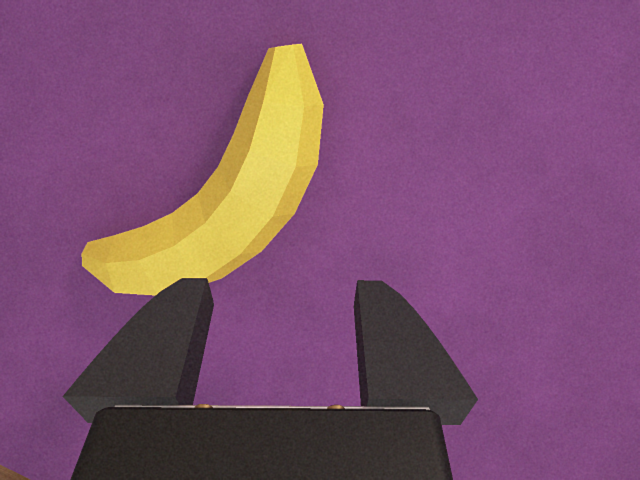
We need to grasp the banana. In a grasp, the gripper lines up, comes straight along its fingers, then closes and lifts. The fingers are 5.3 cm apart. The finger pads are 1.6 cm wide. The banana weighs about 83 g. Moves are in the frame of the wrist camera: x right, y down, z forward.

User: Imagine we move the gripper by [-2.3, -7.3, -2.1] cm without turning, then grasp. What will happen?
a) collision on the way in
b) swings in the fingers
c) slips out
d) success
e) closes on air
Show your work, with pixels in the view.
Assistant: Open fingertips: [118, 67] and [287, 71]
Their height above the table: 3.3 cm
Way in: clear.
Between the pads: nothing. They close 1.0 cm to the side of it.
Answer: e

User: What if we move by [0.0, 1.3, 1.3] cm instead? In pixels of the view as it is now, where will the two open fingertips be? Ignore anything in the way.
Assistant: [219, 319] and [352, 321]

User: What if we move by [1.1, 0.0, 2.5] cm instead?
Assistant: [252, 283] and [376, 284]

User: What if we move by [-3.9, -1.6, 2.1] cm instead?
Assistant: [130, 245] and [257, 247]

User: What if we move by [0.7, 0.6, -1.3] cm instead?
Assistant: [220, 314] and [378, 316]

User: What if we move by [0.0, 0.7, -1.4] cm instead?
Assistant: [199, 316] and [358, 318]

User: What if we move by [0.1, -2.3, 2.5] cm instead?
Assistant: [229, 229] and [353, 231]
